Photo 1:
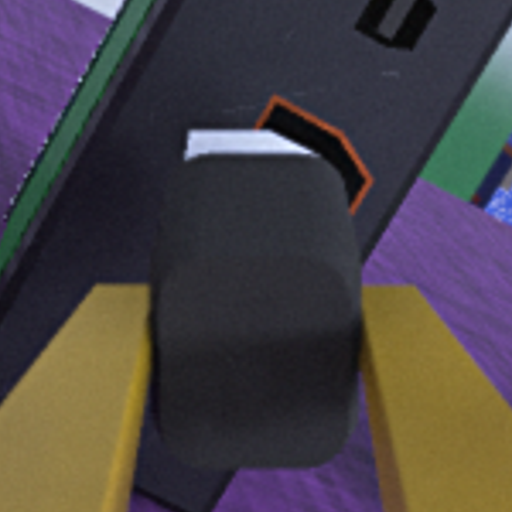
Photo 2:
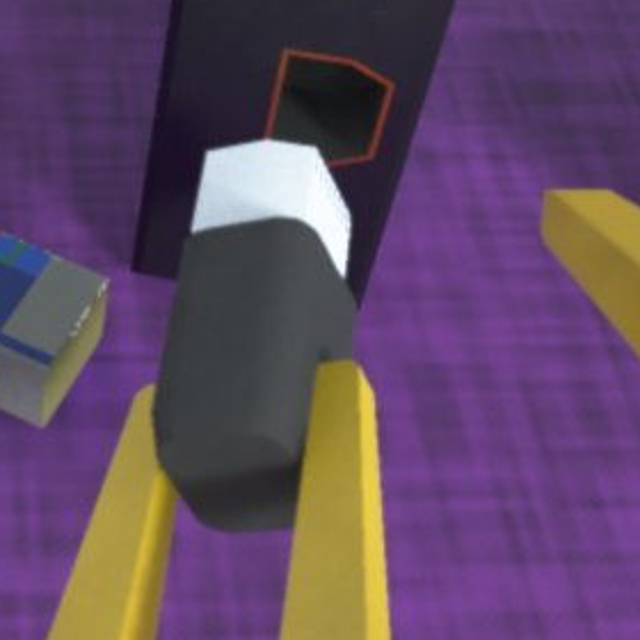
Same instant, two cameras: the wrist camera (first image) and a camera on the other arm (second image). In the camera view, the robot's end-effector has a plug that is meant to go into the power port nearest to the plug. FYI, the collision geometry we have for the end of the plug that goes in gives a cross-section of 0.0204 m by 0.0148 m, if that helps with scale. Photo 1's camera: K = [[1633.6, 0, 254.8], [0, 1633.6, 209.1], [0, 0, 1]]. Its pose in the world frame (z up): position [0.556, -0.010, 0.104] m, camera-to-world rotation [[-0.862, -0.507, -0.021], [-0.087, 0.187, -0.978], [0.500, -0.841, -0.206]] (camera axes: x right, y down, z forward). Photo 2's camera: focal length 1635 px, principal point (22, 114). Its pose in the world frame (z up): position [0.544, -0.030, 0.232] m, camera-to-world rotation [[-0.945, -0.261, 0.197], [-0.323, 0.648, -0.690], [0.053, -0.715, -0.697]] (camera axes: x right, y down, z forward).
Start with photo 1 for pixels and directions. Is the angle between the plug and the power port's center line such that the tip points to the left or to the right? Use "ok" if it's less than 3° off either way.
ok
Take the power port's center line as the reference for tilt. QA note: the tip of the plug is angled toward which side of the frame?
Right
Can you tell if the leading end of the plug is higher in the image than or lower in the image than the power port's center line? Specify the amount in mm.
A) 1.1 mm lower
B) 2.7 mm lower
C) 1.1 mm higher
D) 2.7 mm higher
D
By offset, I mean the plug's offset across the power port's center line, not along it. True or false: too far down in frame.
False
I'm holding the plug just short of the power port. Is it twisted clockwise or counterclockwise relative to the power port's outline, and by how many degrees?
Counterclockwise, 30 degrees.
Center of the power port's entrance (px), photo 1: (286, 200)
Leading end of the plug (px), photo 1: (255, 216)
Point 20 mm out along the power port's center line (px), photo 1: (296, 244)
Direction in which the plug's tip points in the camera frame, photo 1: [0.00, -0.26, 0.97]
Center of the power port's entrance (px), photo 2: (327, 113)
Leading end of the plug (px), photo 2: (283, 191)
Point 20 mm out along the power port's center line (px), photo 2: (320, 210)
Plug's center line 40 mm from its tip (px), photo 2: (249, 421)
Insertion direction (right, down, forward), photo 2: [0.18, -0.68, 0.71]
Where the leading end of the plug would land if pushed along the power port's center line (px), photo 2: (291, 107)
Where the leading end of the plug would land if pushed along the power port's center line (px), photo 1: (249, 179)
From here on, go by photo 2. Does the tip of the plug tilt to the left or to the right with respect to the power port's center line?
Right
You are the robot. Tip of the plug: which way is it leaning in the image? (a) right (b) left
a
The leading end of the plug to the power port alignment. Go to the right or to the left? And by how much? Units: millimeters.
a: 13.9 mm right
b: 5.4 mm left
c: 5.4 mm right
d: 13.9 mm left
c
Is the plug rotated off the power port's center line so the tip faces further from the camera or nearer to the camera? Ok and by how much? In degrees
Nearer, 1°
